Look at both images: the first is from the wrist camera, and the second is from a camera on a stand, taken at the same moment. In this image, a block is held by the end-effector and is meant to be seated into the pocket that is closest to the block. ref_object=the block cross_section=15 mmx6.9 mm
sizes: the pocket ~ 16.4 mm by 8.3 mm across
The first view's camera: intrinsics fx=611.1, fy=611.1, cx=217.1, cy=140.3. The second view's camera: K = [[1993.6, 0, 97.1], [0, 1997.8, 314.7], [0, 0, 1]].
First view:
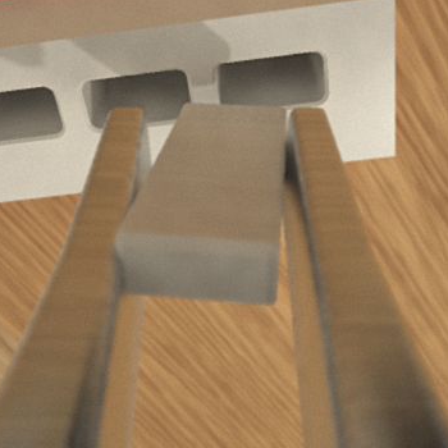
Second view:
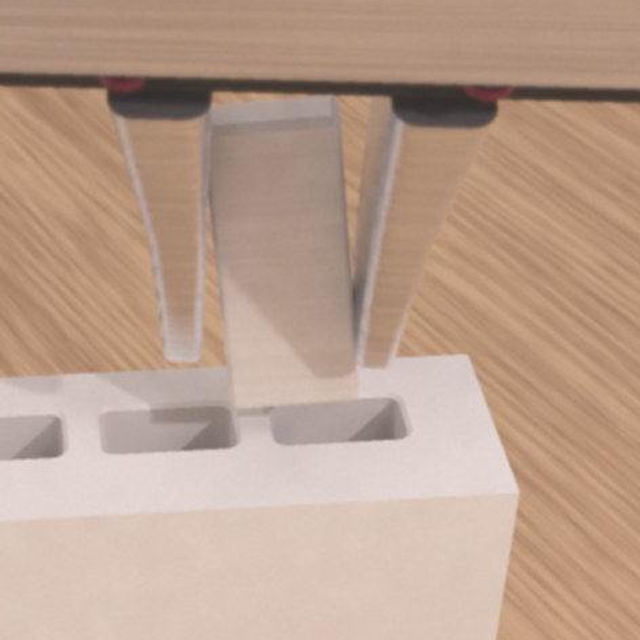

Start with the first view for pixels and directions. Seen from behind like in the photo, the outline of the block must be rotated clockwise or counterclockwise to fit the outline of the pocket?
counterclockwise
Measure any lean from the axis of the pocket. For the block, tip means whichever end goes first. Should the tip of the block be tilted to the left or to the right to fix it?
The tip should be tilted to the left.
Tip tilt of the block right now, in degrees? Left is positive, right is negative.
-7°
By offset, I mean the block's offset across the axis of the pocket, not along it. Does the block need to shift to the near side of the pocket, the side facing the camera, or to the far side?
near
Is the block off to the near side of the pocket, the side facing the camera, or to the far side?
far
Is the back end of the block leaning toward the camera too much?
Yes
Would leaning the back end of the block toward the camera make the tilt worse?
Yes
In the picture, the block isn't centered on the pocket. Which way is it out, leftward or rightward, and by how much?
Leftward, 6.0 mm
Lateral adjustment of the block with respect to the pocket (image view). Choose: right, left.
Right
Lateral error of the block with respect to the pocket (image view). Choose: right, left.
Left
